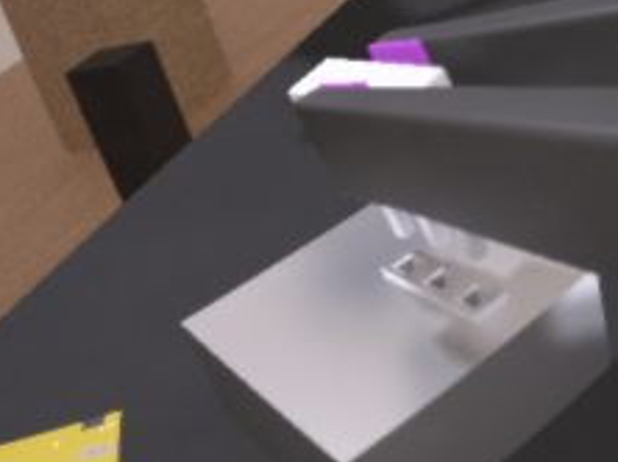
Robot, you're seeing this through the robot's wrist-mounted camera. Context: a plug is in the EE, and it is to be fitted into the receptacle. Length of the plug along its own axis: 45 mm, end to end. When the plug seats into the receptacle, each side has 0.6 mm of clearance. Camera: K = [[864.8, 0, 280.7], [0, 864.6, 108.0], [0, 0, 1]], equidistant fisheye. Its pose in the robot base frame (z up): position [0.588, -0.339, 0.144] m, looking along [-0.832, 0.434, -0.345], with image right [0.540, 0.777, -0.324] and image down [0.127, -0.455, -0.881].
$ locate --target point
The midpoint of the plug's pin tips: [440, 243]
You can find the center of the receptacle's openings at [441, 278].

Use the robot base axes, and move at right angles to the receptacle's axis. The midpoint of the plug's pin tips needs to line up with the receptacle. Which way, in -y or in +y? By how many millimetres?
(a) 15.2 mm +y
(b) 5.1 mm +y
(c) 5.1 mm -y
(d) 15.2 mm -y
c

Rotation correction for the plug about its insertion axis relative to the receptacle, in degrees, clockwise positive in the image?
+4.9

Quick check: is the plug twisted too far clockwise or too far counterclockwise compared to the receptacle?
counterclockwise

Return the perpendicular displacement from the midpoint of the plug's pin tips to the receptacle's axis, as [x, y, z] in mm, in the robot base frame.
[3.3, -5.1, 0.0]

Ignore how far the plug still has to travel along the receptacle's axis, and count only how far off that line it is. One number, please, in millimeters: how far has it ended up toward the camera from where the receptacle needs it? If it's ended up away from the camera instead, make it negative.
-5.6 mm

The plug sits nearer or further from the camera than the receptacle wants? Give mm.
Further, 5.6 mm.

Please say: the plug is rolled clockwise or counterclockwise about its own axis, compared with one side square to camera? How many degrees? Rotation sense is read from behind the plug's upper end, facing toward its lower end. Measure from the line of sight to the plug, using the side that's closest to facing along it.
Counterclockwise, 31.9°

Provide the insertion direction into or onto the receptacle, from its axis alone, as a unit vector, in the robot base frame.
[0.00, 0.00, -1.00]

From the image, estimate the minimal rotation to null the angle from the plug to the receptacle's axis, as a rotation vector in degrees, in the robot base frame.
[-9, 1, 0]

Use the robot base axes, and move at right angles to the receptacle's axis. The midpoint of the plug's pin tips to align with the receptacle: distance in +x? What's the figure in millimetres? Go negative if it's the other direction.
3.3

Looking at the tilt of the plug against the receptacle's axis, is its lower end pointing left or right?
Right

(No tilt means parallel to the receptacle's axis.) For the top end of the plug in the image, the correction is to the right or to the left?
right

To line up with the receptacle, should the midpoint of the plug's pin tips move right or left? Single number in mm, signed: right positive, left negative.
-2.3

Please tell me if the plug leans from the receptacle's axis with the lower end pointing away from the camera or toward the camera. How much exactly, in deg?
Away, 4.2°

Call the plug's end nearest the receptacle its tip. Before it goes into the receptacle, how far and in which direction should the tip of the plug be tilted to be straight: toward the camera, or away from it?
4.2° toward the camera

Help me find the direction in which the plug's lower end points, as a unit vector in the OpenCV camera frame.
[0.45, 0.80, 0.39]

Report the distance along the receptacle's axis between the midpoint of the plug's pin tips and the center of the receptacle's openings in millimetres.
5.7 mm

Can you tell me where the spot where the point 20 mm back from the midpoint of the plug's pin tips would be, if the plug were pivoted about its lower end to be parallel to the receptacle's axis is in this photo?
[418, 168]

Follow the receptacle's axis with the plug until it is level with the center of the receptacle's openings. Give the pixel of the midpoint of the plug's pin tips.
[446, 263]
